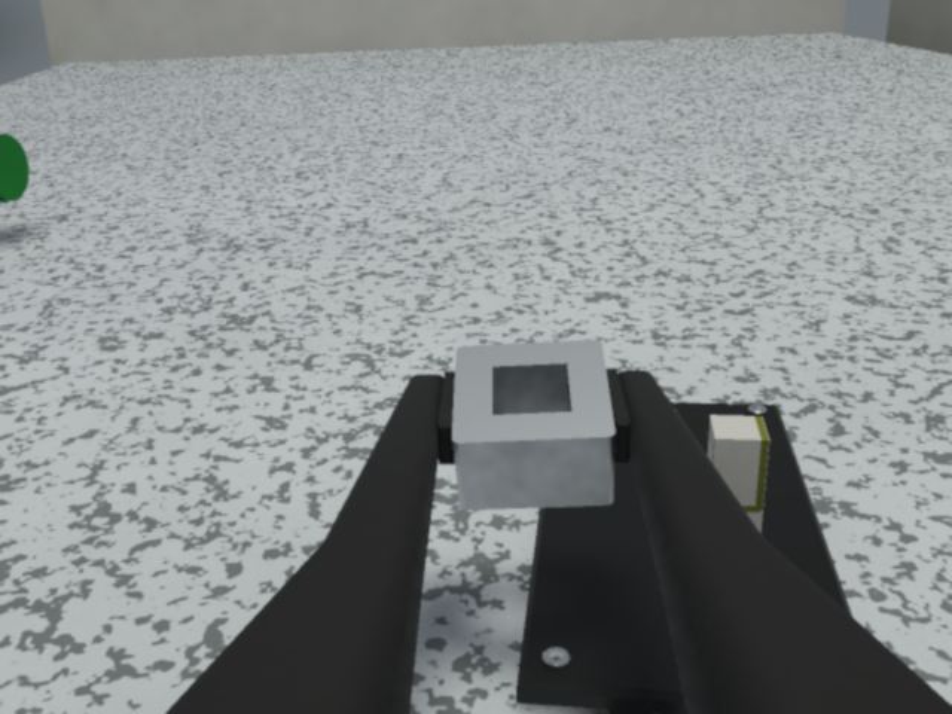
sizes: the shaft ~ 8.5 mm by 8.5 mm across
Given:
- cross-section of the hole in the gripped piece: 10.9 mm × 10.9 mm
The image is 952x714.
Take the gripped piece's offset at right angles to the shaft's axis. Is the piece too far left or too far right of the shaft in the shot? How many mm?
Left, 31.3 mm

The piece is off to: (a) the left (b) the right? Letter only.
a

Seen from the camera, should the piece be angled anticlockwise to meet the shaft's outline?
No

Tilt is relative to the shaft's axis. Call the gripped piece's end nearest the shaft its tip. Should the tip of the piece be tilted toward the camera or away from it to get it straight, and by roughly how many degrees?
Toward the camera, 14°

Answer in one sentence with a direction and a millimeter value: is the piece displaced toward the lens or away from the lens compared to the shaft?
It is displaced 19.3 mm toward the lens.
